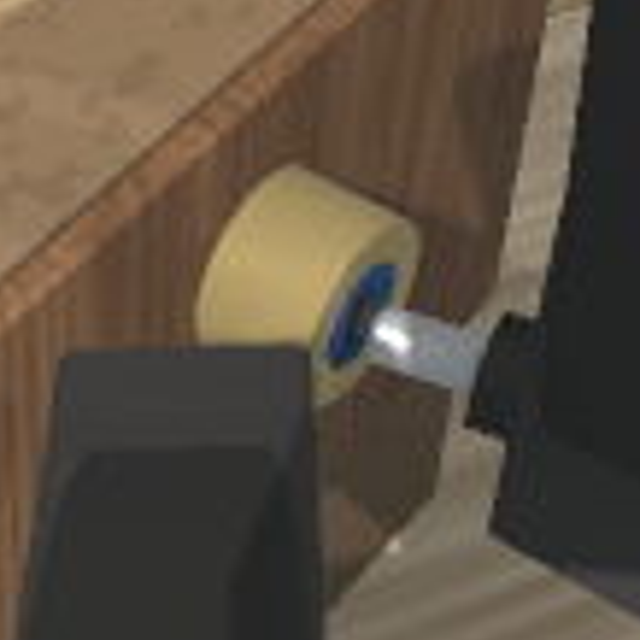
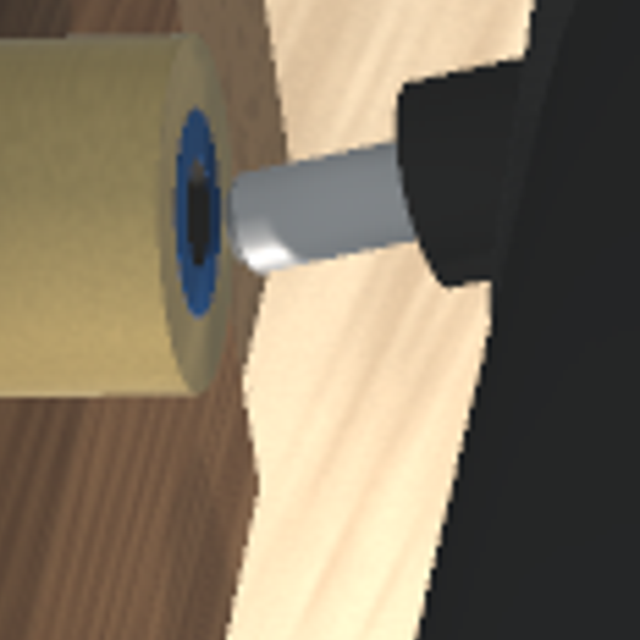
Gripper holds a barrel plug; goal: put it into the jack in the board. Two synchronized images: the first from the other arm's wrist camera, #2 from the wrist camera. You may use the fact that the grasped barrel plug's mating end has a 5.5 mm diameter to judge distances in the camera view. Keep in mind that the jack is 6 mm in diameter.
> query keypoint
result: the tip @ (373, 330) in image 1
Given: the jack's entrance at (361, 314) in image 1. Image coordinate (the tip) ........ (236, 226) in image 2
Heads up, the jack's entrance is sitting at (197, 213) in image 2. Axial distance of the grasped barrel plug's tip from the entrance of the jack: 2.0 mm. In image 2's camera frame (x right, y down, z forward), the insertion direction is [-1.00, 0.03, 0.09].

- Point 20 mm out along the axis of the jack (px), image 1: (548, 413)
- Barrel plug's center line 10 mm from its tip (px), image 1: (476, 365)
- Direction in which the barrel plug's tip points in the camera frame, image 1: [-0.90, -0.34, 0.27]
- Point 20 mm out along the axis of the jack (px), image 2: (568, 205)
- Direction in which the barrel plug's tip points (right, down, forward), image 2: [-0.96, 0.21, 0.20]
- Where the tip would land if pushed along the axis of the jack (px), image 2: (200, 227)
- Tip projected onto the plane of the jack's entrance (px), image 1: (355, 321)
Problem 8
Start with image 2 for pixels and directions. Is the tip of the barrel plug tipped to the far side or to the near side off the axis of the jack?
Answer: Far side
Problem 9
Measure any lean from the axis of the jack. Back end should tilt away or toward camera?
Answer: away
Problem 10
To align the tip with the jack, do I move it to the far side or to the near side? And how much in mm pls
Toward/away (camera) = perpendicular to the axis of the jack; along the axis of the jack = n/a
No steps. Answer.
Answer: Near side, 0.6 mm
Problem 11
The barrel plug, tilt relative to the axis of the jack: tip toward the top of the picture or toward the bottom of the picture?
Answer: Down
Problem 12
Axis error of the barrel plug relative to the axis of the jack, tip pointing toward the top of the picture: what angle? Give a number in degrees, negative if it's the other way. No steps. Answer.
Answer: -10.4
